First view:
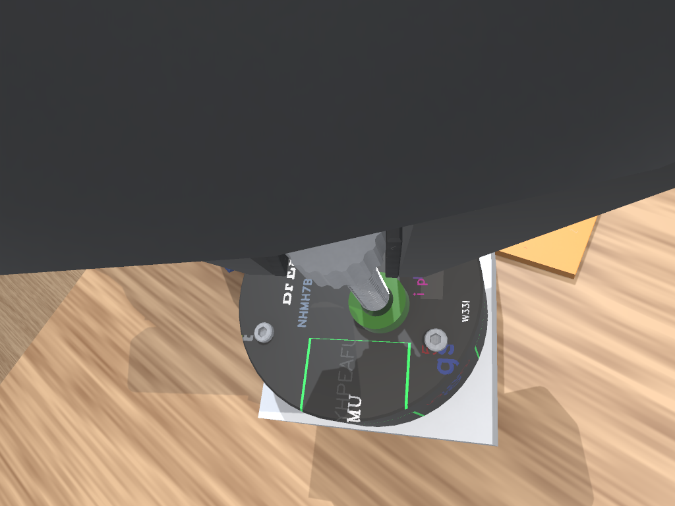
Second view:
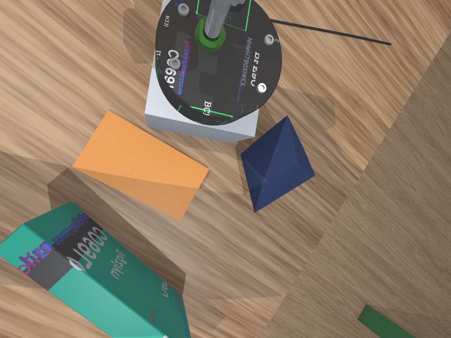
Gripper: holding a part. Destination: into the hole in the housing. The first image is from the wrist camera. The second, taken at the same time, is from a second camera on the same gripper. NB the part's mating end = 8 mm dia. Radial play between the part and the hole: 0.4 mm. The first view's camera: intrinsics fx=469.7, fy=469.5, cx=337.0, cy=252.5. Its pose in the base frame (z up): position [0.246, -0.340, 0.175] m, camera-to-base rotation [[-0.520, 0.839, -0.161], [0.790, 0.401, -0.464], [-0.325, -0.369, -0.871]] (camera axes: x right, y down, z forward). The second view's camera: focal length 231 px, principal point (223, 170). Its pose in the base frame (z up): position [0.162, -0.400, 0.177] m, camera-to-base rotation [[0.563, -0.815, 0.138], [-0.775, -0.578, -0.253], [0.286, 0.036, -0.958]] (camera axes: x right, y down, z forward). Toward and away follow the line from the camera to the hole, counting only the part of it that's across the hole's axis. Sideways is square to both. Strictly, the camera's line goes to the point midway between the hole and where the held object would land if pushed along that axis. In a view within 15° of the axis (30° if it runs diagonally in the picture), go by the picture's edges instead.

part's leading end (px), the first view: (374, 296)
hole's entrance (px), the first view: (376, 299)
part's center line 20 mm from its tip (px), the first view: (357, 268)
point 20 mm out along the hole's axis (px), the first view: (353, 274)
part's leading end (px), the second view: (212, 30)
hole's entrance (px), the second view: (211, 32)
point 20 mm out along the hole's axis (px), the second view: (222, 7)
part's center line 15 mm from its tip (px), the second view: (218, 12)
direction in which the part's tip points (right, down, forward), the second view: [-0.22, -0.05, 0.97]
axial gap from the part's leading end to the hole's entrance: 2.1 mm
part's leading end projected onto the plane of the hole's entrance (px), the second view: (211, 32)
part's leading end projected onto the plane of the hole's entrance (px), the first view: (376, 299)
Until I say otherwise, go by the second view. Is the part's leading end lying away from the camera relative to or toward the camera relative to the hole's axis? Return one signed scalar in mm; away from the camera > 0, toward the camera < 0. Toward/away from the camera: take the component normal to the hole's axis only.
-0.2
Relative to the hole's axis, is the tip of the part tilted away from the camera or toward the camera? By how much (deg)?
2.2° away
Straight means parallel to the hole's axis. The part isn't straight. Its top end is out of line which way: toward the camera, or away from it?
toward
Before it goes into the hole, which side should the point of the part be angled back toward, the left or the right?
It should be angled back toward the left.
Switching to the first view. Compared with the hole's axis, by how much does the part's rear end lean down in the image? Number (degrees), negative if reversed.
-0.9
